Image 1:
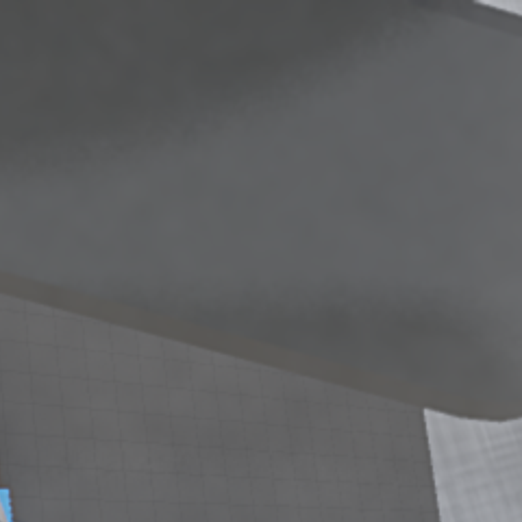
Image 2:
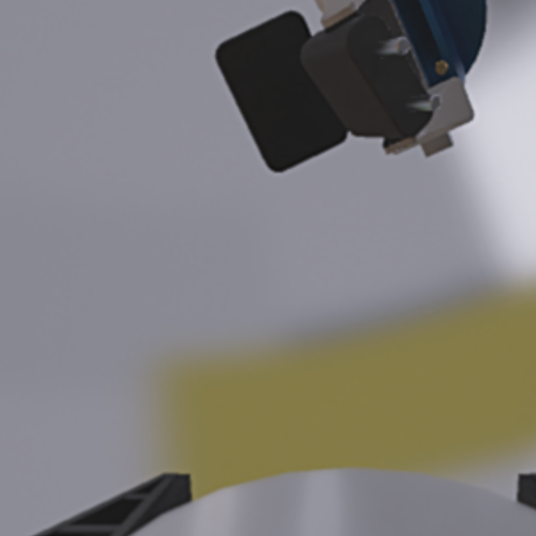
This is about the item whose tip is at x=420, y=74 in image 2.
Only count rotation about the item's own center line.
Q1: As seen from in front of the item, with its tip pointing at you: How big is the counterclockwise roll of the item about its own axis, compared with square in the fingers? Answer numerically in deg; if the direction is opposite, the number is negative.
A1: 8
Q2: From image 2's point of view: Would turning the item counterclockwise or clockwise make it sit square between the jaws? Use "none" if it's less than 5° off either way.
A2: clockwise
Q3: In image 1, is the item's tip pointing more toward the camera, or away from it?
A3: away
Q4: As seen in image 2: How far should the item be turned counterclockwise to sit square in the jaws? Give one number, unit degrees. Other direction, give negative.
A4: -8
